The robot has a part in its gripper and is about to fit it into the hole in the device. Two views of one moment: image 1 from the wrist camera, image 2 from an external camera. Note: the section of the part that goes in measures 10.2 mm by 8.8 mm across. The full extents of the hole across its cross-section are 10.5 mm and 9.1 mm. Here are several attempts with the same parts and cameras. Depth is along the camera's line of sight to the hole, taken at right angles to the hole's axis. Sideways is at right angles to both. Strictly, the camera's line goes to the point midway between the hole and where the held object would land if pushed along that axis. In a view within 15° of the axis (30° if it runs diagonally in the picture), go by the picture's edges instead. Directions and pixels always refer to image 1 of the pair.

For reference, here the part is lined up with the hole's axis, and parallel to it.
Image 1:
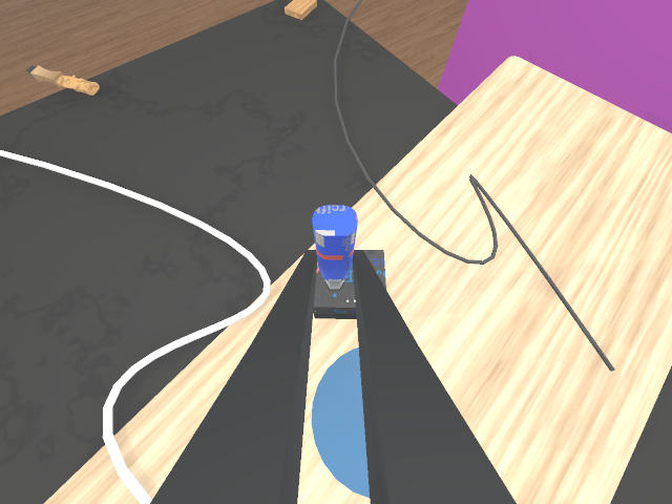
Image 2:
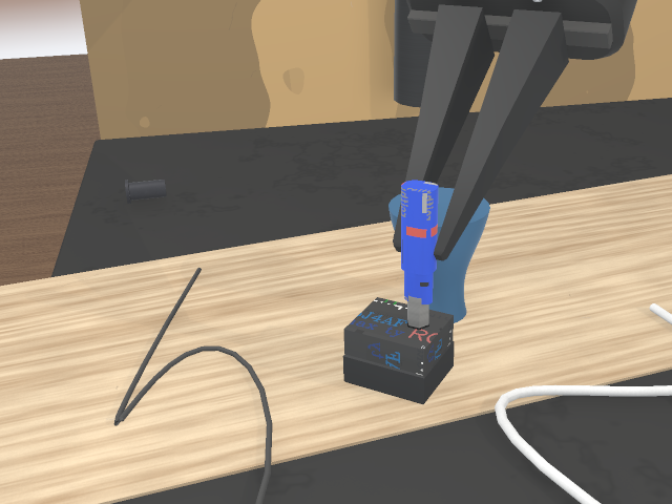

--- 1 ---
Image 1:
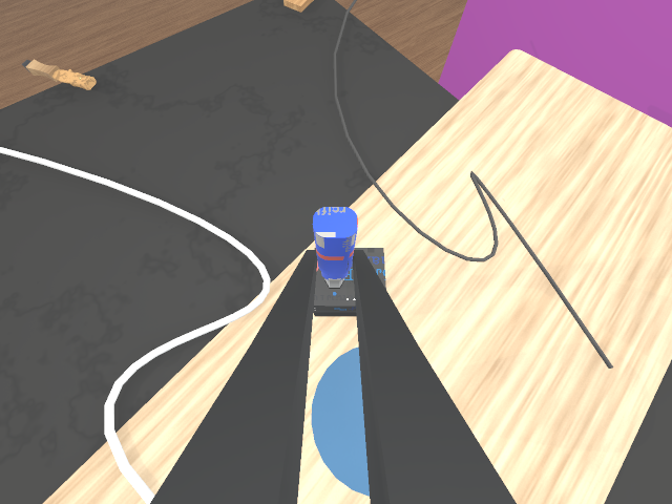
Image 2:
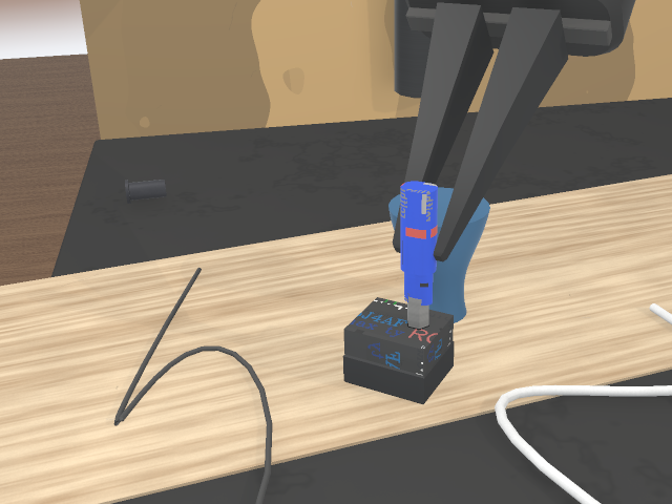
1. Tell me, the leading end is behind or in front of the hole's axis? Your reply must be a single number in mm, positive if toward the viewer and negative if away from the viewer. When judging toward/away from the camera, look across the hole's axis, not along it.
+0.1

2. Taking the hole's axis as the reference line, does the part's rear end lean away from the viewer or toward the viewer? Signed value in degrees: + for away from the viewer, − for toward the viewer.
0

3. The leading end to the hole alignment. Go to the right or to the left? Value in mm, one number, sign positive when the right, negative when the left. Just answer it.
0.0

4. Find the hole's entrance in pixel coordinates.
[334, 280]

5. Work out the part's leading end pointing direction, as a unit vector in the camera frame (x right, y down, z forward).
[-0.01, 0.37, 0.93]

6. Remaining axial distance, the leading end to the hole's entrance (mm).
0.2 mm

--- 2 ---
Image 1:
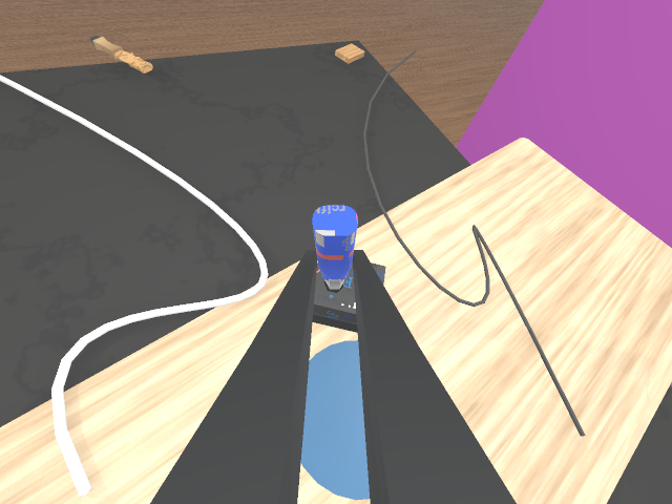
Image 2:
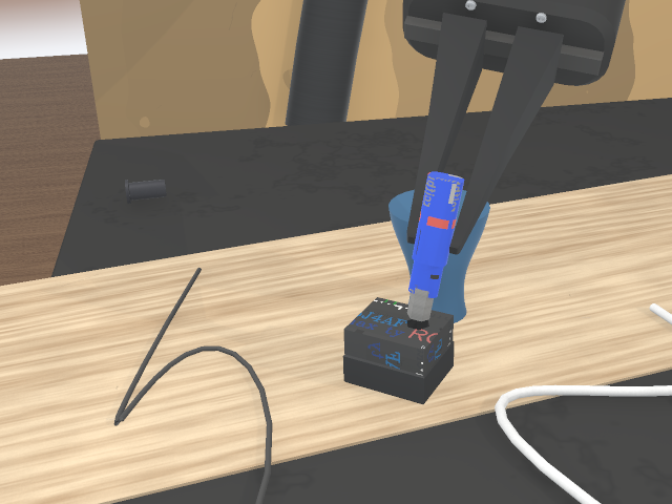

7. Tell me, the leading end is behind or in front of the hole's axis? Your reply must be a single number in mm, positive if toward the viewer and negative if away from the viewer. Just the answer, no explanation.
0.0

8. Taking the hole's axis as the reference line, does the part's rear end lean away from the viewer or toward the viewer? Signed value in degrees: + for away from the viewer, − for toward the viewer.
-9

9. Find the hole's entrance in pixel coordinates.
[333, 284]

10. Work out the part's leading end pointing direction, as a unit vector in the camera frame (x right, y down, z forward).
[0.00, 0.39, 0.92]

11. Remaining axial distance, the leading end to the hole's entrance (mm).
3.5 mm

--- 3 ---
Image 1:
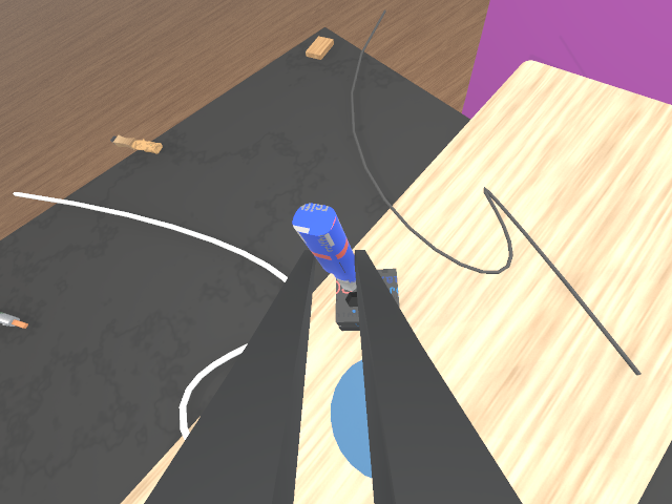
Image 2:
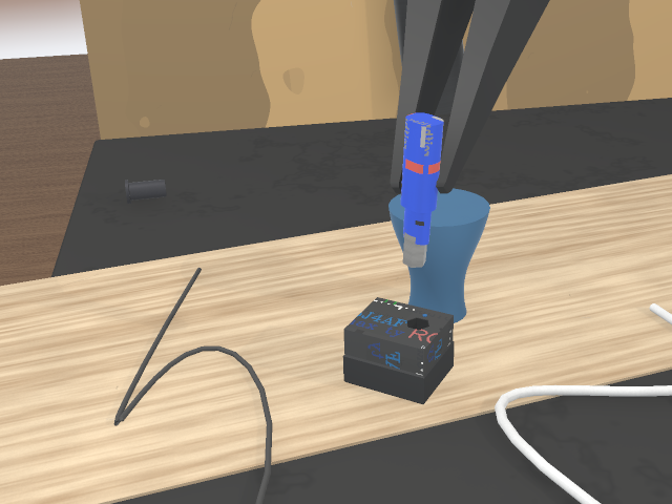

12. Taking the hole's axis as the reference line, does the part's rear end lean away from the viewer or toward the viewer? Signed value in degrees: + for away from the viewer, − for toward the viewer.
+2

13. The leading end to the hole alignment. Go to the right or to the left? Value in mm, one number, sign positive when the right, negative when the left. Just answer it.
-1.9

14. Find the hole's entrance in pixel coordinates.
[353, 299]

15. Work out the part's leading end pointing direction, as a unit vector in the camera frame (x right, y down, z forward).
[0.24, 0.41, 0.88]

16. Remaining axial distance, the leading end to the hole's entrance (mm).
29.8 mm

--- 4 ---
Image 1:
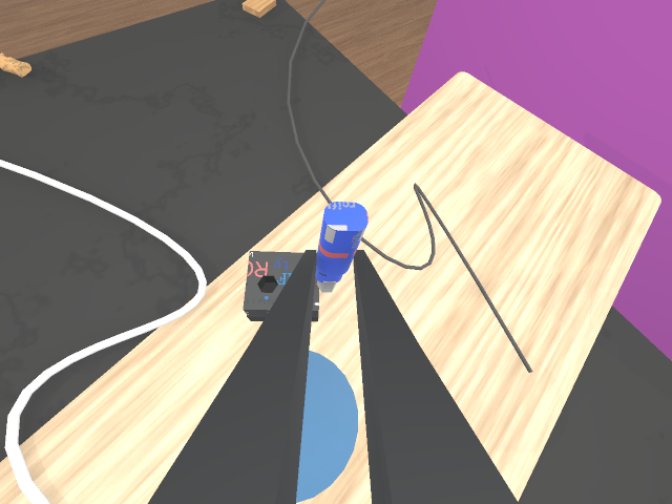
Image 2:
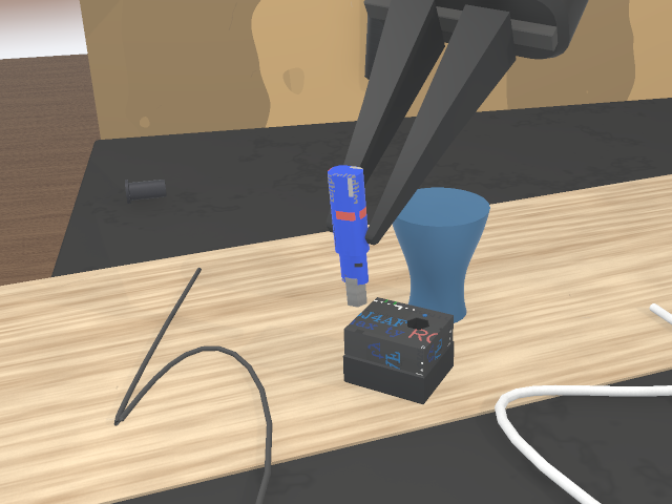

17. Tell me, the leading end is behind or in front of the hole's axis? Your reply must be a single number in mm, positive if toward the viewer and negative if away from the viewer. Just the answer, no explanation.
+4.1

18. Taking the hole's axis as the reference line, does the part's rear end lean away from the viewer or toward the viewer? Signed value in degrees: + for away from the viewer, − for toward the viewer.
+3

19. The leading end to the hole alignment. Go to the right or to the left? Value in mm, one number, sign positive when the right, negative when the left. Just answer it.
-30.3

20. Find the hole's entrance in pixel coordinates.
[267, 284]

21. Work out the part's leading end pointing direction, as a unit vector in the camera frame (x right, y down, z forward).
[-0.13, 0.44, 0.89]

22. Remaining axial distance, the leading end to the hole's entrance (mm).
3.2 mm
